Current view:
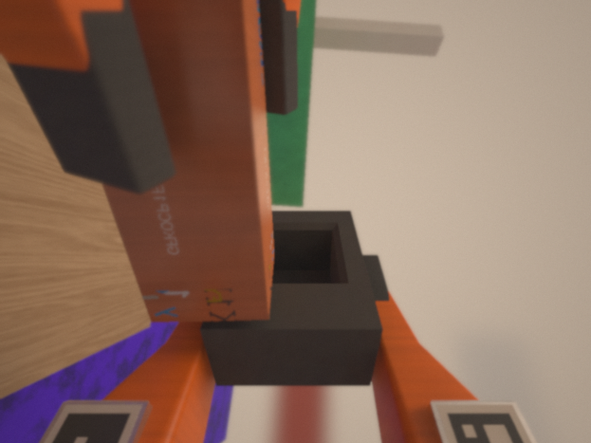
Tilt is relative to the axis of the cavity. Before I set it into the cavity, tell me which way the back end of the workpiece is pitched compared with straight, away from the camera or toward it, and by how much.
Away from the camera by 3°
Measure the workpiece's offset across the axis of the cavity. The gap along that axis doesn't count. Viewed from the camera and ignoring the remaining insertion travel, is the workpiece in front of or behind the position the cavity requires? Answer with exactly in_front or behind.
in_front
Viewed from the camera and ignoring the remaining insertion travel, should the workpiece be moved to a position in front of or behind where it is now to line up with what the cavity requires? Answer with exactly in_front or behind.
behind
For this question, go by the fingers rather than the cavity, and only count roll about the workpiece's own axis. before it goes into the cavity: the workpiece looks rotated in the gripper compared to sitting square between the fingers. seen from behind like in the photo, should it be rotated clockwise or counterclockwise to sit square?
clockwise
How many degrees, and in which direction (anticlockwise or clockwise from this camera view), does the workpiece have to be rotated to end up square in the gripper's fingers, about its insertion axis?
27°, clockwise
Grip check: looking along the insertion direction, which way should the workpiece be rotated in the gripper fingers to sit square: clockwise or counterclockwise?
Clockwise
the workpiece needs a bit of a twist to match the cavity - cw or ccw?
cw
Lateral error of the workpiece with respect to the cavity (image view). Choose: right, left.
Left
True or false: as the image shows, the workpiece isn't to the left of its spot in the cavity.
False
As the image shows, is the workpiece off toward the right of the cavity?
No
